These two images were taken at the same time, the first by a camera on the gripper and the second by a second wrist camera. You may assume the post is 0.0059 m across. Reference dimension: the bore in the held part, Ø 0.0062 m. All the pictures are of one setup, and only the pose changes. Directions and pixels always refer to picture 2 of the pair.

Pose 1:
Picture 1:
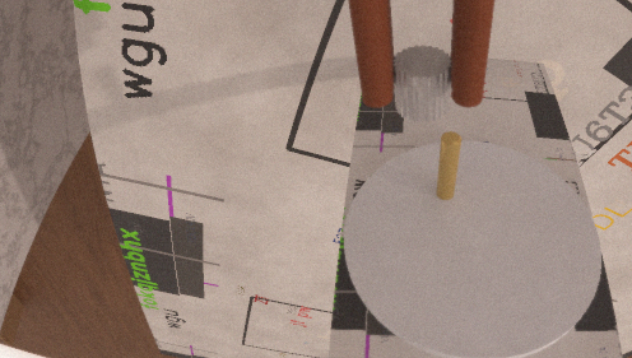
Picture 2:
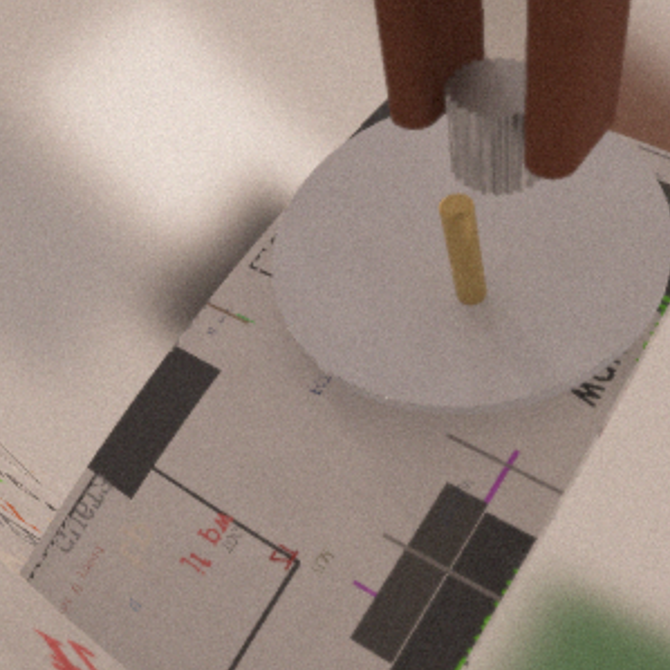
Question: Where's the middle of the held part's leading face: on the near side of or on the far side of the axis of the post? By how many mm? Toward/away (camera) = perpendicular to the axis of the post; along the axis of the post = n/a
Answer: Near side, 4.4 mm

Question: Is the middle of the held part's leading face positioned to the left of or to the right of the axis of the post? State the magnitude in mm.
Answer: Right, 7.5 mm

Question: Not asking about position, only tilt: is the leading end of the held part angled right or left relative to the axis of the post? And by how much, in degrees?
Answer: Left, 3.8°

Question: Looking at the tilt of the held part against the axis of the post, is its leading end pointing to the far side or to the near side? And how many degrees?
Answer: Near side, 1.6°
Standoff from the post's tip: 12.2 mm

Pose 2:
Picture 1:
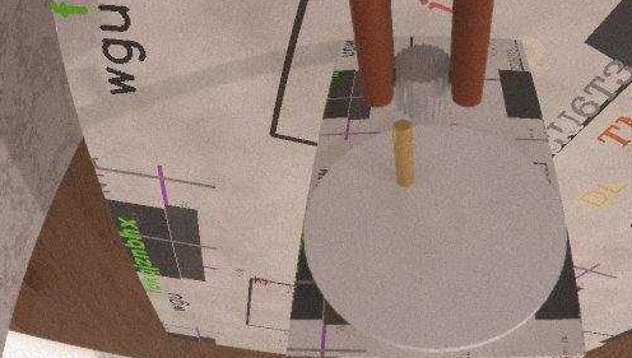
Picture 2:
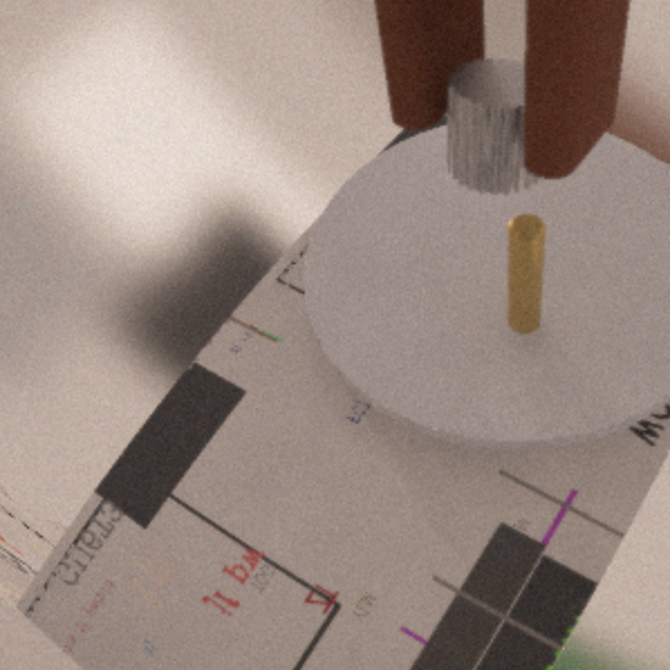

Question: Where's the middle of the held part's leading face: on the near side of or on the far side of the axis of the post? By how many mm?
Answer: Far side, 3.2 mm

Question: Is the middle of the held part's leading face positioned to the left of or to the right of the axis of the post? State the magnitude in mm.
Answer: Left, 4.7 mm

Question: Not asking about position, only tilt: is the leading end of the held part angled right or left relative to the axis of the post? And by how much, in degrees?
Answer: Left, 3.4°

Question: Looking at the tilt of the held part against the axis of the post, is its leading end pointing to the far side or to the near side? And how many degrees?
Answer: Near side, 7.1°
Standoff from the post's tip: 9.3 mm
